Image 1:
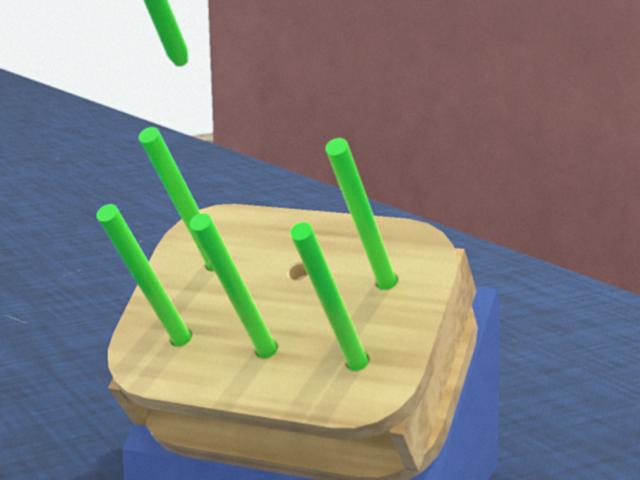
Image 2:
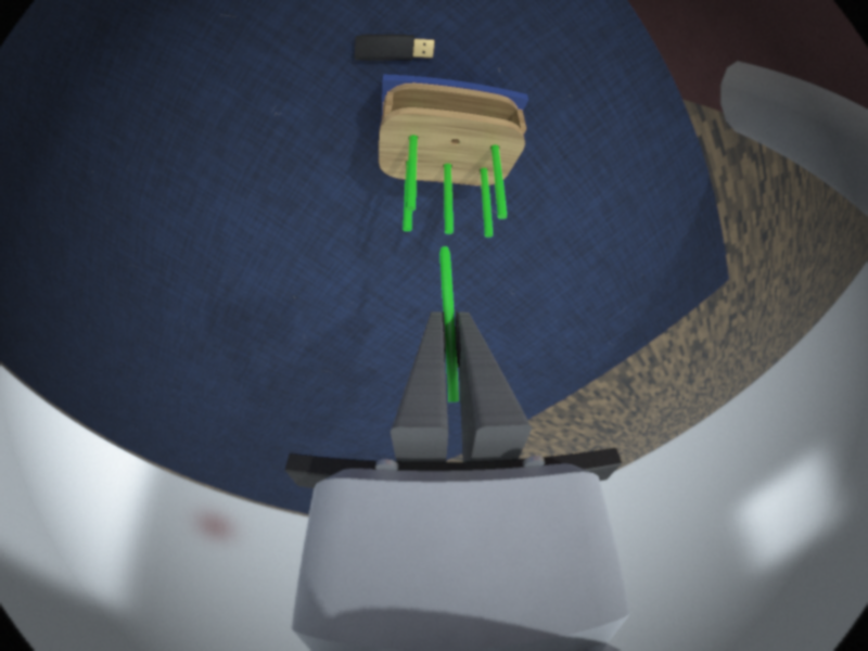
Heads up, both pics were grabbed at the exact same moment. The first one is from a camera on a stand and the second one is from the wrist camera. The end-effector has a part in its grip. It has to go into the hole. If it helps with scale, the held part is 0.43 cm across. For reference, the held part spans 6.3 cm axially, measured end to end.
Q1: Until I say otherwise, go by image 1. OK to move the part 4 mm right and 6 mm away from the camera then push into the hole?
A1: Not yet. That move goes the wrong way. Tilt the part's rear end 3° away from the camera, pivoting on its leading end. Move the part 4 mm right and 6 mm towards the camera. Then slide it straight in.
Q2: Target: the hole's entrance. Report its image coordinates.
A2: (298, 271)
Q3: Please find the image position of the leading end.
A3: (181, 61)
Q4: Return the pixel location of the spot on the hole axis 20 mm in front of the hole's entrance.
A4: (272, 214)
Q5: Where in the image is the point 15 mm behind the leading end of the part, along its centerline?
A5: (157, 3)
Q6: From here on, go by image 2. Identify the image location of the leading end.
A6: (444, 248)
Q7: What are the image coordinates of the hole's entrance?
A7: (455, 142)
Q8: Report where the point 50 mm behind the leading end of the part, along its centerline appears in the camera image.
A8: (451, 368)
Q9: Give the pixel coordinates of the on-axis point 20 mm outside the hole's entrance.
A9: (456, 171)
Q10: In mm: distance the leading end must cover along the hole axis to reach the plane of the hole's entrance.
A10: 62 mm
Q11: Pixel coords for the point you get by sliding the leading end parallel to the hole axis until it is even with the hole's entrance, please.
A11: (442, 138)
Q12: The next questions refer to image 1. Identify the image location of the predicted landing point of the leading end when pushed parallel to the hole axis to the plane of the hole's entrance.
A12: (274, 261)
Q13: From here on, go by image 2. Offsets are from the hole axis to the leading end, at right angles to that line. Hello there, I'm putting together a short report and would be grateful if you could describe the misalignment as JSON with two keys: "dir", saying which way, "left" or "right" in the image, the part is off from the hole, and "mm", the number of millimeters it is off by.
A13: {"dir": "left", "mm": 6}
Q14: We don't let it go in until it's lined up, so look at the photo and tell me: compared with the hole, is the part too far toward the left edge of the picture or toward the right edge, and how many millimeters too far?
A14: Toward the left edge, 6 mm
